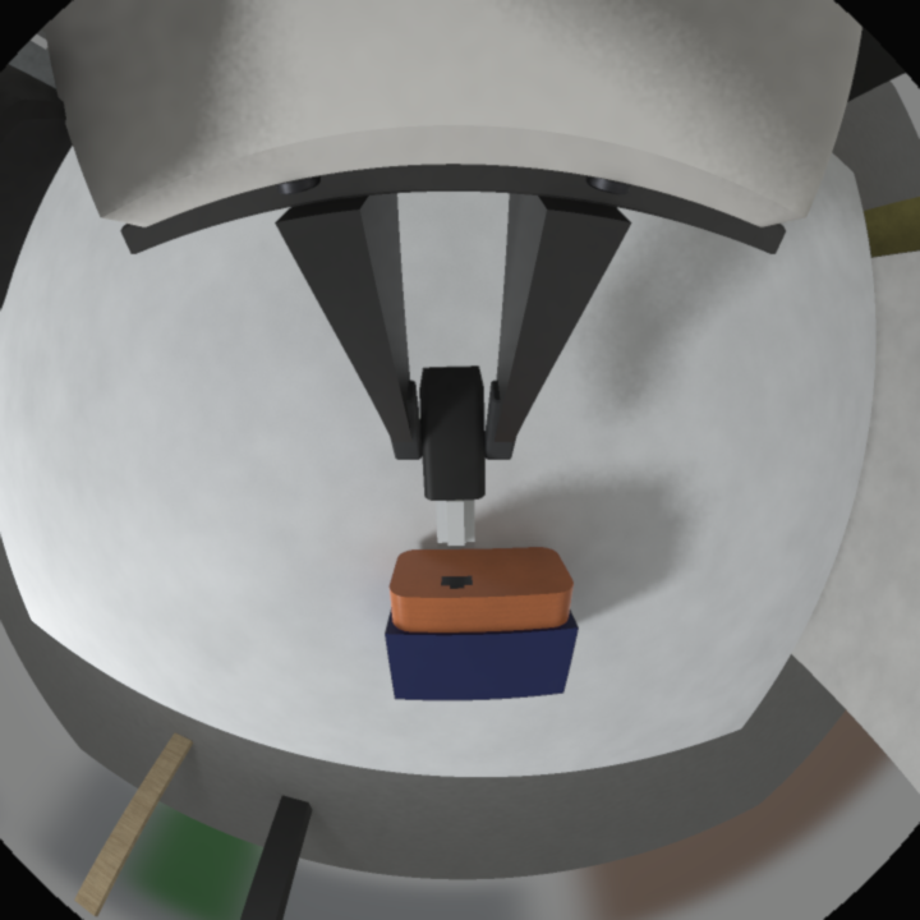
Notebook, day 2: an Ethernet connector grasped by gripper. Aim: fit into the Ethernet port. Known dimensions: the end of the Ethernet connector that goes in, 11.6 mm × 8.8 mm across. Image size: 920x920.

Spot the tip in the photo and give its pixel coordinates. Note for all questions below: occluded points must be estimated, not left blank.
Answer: (456, 537)

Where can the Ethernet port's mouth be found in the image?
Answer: (456, 580)

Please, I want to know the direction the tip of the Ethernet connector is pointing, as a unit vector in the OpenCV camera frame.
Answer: [0.03, 0.97, 0.25]

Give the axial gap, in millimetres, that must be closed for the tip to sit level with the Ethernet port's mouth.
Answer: 26 mm

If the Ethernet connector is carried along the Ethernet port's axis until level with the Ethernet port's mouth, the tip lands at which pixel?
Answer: (456, 604)

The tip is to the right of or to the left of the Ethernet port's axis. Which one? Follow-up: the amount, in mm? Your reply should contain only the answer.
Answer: 0 mm

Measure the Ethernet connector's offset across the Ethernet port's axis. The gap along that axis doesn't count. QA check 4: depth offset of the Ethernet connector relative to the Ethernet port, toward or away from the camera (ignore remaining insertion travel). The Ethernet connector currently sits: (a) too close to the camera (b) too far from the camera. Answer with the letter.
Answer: a
